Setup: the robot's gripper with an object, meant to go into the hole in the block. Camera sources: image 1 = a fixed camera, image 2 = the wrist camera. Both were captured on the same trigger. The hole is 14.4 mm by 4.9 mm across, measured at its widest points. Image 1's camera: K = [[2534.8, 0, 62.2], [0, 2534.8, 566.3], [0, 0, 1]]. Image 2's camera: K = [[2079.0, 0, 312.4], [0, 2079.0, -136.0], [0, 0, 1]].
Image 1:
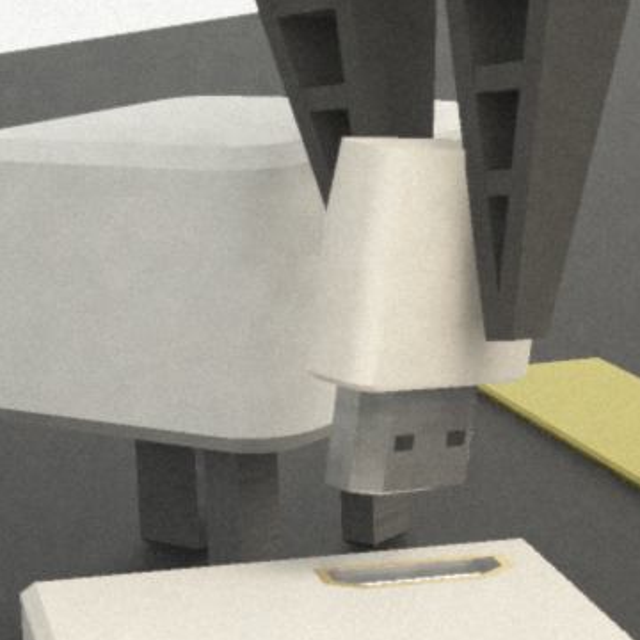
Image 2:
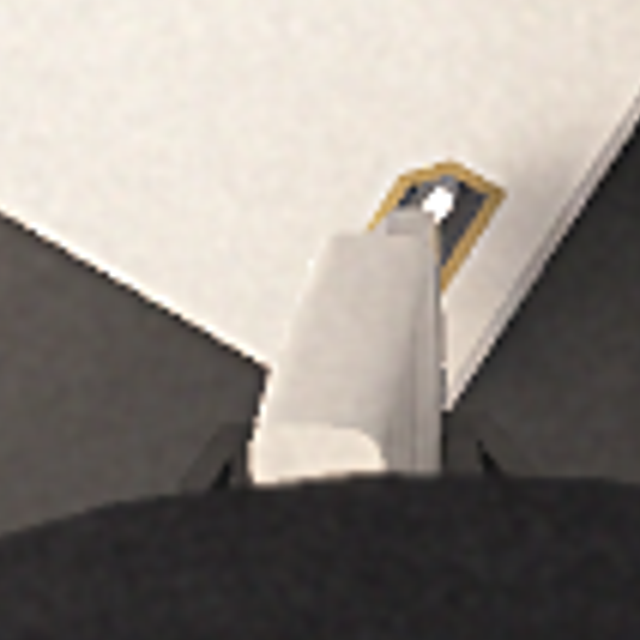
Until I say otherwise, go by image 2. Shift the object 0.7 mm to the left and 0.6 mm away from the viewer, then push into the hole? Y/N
No. Swing the object's rear end 3° to the right and 8° toward the viewer, pivoting on its tip. Roll it 32° clockwise, as seen from its rear end. Then make that move, and push it straight in.
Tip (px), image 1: (403, 484)
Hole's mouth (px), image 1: (416, 572)
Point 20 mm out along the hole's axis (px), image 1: (411, 336)
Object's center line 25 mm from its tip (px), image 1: (443, 183)
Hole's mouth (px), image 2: (403, 263)
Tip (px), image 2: (407, 302)
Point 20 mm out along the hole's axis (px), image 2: (378, 396)
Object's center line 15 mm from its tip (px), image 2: (368, 438)
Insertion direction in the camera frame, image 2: [0.11, -0.20, 0.97]
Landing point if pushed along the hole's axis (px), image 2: (415, 257)
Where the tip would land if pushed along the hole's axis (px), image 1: (405, 571)

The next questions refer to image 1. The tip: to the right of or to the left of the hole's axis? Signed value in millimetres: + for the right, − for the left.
-0.9
